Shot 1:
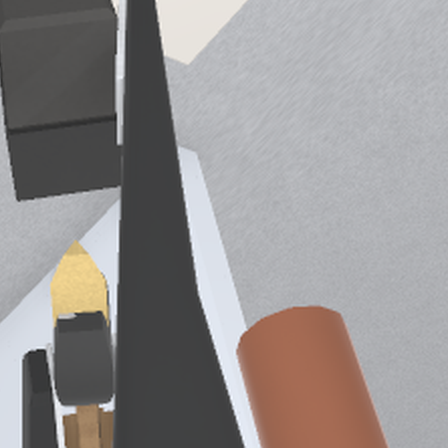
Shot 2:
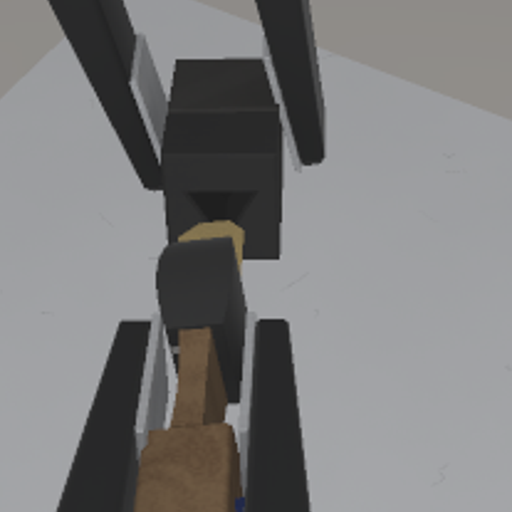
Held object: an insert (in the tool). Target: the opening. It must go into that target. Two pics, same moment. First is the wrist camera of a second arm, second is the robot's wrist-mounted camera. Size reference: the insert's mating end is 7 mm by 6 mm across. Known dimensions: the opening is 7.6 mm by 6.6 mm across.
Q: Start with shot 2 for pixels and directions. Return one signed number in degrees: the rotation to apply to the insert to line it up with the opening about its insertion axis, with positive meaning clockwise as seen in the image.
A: 7
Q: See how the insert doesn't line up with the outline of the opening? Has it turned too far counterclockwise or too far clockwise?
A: counterclockwise
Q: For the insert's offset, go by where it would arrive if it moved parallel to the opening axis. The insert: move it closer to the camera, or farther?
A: Farther
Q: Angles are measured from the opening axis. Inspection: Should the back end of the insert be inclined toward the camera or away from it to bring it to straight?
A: The back end should be inclined 3° toward the camera.
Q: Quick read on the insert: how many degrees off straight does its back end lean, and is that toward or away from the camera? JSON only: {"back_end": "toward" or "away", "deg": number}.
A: {"back_end": "away", "deg": 3}
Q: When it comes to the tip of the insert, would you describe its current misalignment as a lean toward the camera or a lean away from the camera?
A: Toward
